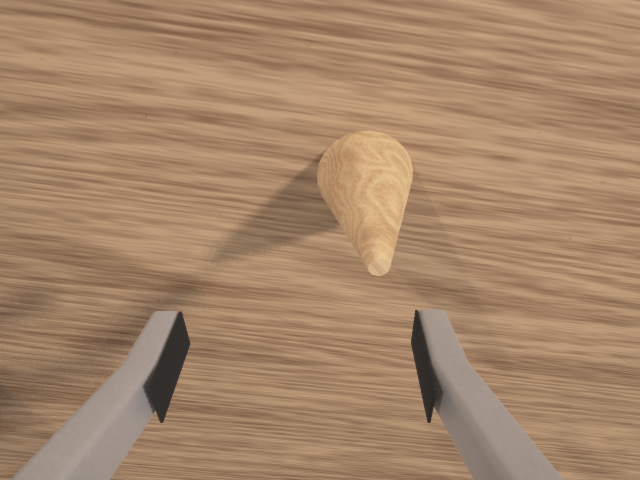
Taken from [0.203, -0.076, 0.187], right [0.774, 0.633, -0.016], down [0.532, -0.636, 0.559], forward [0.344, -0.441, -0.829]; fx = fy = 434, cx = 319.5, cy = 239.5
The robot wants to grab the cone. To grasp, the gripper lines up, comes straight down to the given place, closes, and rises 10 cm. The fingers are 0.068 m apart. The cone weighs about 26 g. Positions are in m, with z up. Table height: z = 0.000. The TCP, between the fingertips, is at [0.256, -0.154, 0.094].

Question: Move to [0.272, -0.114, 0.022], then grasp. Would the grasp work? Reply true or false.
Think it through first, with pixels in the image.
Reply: Open fingertips: [315, 163] and [482, 161]
Their height above the table: 0.022 m
Way in: clear.
The fingers overlap it by 0.024 m from their tips.
They meet a corner or a slope.
That's too steep for friction to hold.
Answer: false
